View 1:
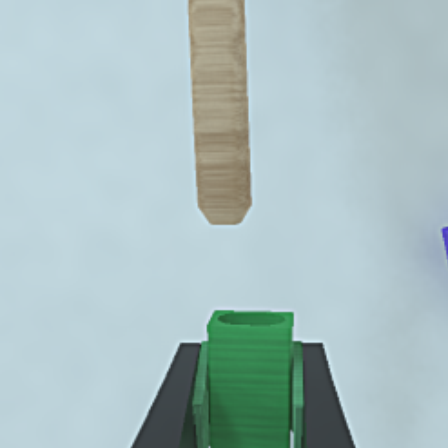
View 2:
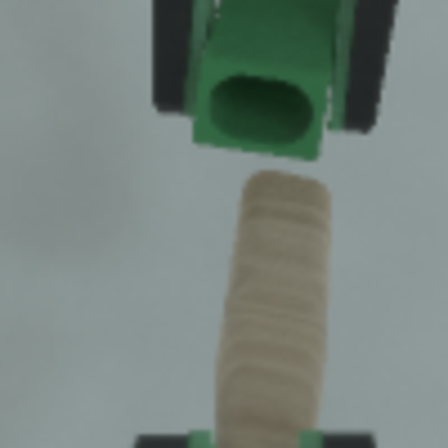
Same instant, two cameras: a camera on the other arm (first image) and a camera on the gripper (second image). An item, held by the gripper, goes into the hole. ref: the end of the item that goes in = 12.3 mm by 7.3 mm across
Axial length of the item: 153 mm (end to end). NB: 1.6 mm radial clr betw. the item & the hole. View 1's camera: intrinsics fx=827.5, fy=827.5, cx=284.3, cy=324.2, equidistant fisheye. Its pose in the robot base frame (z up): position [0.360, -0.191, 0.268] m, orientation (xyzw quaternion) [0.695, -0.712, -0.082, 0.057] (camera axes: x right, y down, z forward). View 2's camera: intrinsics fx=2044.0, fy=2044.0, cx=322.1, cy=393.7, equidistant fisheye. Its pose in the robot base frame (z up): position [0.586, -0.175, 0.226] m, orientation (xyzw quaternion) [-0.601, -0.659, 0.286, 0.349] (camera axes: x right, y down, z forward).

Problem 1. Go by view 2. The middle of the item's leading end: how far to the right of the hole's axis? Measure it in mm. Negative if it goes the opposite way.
6.1
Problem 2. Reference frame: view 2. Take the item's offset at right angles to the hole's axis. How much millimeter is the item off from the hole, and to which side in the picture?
6.1 mm to the right
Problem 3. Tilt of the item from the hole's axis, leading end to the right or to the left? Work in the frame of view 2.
Left
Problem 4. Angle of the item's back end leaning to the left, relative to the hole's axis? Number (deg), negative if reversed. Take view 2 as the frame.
-2
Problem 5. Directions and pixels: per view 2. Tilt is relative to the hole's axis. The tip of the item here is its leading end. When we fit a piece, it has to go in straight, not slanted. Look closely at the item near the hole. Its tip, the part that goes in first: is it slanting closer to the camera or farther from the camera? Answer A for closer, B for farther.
B
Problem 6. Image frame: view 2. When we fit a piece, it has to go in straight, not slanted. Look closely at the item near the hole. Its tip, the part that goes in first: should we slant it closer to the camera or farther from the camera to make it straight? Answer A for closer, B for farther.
A
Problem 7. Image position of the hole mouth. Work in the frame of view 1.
[251, 318]
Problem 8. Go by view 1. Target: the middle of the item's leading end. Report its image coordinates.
[225, 222]
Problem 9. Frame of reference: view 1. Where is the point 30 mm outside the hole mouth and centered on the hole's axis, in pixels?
[252, 188]
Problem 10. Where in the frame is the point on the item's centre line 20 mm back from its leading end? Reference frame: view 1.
[221, 134]
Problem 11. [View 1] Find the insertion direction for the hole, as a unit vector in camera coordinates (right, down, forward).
[-0.01, 0.96, 0.27]
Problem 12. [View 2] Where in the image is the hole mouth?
[260, 110]
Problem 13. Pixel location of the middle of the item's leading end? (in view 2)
[288, 188]
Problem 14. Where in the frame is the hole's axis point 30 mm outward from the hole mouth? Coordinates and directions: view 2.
[239, 201]
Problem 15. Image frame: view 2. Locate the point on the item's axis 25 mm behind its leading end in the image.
[281, 258]
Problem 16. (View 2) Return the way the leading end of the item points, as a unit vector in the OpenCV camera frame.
[0.02, -0.44, 0.90]
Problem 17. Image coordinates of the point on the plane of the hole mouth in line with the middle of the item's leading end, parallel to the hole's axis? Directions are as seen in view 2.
[300, 122]
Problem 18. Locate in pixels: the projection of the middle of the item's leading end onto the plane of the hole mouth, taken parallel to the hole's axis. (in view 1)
[225, 317]
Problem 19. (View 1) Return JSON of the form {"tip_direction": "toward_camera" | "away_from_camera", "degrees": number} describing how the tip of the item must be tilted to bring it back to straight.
{"tip_direction": "toward_camera", "degrees": 5}
